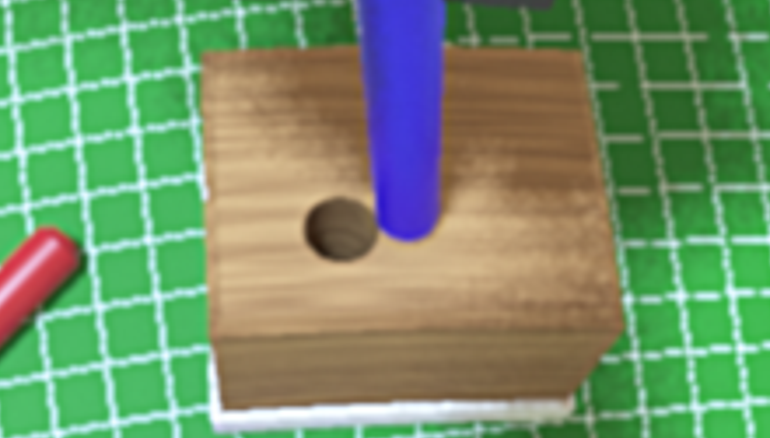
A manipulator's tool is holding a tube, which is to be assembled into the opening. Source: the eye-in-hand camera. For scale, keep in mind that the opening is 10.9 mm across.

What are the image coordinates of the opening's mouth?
[341, 229]
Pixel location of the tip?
[407, 213]
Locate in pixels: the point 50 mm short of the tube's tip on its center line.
[400, 14]
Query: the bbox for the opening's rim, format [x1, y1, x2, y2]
[302, 196, 379, 262]
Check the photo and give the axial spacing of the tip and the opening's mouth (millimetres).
1.7 mm
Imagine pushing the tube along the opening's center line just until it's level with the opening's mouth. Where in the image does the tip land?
[405, 219]
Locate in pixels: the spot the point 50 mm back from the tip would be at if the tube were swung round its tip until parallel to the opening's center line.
[460, 1]
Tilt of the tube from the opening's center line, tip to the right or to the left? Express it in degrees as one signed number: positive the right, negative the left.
7
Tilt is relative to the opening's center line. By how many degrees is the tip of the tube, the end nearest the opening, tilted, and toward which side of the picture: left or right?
7° to the right
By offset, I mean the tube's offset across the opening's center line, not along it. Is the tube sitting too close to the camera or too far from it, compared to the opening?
Too far
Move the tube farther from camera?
No
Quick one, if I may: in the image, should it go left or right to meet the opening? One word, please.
left
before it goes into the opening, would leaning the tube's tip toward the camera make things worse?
no
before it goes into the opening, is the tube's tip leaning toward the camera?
no
